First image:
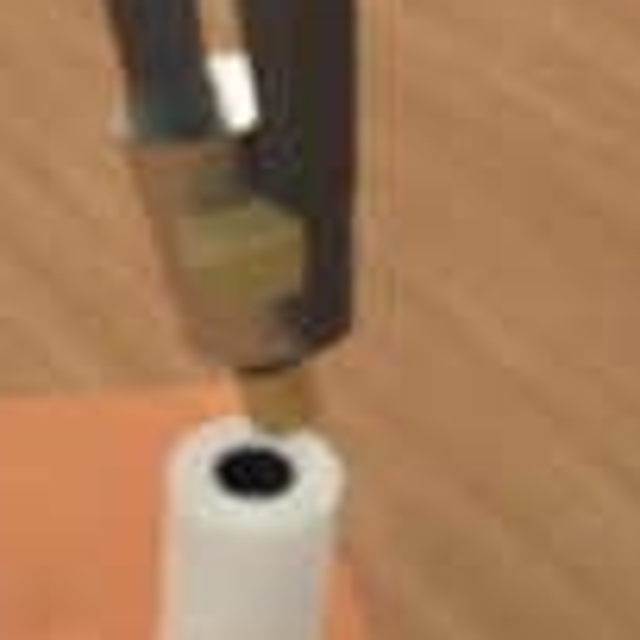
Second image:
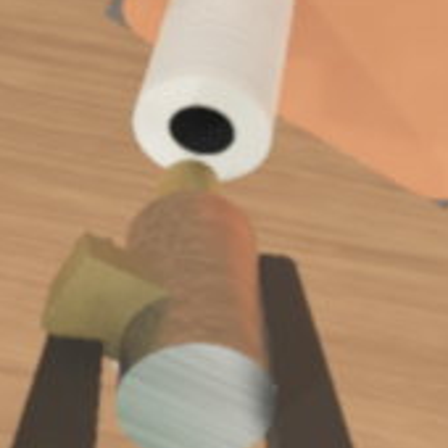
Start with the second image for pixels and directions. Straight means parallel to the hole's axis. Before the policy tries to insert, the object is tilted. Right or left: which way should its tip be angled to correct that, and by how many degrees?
Right, 8 degrees

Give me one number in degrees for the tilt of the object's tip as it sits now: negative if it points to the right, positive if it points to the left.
+8°

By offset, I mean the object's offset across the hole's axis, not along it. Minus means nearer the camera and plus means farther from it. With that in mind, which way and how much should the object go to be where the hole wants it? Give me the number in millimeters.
-4.3 mm

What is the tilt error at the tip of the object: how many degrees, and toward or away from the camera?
14° away from the camera

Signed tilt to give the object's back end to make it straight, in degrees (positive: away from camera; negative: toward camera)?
+14°
